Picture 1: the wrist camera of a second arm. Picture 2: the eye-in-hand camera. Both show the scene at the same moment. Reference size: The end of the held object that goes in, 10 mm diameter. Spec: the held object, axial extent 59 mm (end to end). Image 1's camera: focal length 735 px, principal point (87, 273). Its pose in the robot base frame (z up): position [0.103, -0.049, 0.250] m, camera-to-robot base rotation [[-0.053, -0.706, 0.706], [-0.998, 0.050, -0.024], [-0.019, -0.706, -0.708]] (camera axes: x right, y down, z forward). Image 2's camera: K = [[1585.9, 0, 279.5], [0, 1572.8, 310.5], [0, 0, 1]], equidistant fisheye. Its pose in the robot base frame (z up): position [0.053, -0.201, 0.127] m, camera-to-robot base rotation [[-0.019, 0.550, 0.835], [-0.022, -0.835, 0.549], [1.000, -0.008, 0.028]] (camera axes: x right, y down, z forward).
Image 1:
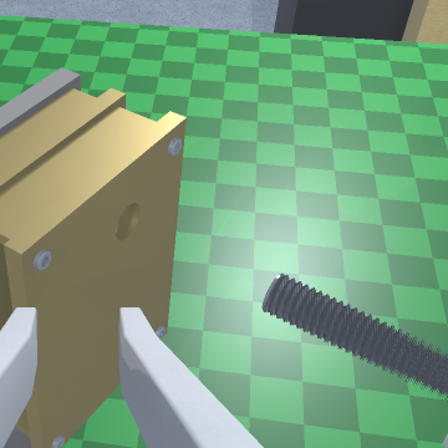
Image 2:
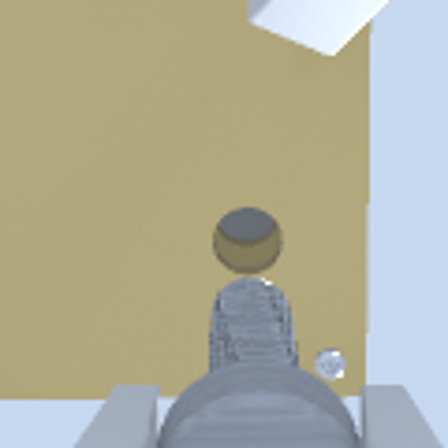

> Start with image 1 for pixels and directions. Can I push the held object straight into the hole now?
Yes. It's lined up and straight, so guide it straight in.
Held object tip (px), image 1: (272, 291)
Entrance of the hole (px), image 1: (128, 221)
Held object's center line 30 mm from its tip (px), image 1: (402, 354)
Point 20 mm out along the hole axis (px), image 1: (196, 255)
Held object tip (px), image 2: (250, 314)
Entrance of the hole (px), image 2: (247, 241)
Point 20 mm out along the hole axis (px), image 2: (249, 274)
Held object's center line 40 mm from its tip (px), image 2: (256, 425)
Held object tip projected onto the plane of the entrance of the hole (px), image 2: (247, 241)
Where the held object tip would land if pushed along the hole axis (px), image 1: (128, 221)
